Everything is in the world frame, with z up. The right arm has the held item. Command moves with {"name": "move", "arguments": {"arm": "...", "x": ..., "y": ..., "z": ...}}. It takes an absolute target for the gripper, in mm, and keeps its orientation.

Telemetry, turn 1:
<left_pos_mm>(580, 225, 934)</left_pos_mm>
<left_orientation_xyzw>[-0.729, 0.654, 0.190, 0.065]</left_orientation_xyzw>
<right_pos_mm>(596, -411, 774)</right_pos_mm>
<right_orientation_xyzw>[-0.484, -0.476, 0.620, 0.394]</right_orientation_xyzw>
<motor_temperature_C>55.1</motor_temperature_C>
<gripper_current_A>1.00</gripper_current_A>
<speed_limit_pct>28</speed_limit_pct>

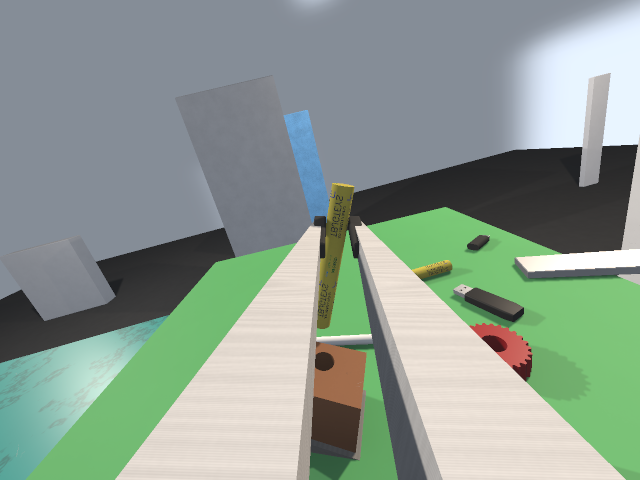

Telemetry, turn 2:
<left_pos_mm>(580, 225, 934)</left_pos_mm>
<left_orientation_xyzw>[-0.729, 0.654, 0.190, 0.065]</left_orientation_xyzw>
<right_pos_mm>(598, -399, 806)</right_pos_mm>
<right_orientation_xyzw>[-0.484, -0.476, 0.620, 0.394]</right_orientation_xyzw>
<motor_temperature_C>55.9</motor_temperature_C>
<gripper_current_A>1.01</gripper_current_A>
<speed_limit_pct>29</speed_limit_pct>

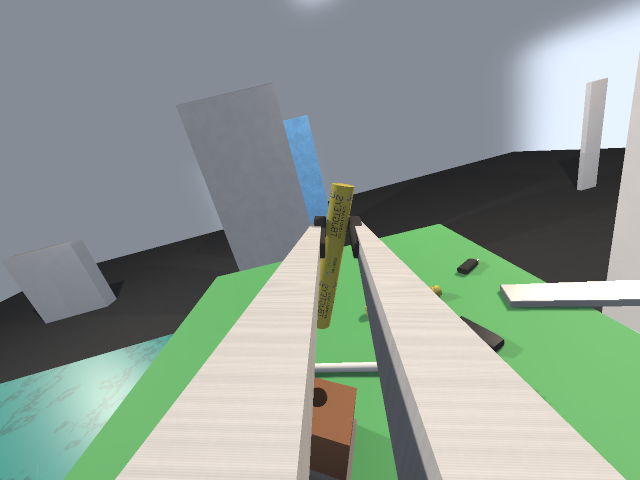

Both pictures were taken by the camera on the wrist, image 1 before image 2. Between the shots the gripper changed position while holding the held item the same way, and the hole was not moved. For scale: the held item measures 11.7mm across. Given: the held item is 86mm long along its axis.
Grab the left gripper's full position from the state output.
(580, 225, 934)

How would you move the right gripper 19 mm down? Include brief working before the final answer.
Now at (598, -399, 806)
Move by (0, 0, -19)
x: 598 + 0 = 598
y: -399 + 0 = -399
z: 806 - 19 = 787
Answer: {"name": "move", "arguments": {"arm": "right", "x": 598, "y": -399, "z": 787}}

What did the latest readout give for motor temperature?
55.9 C
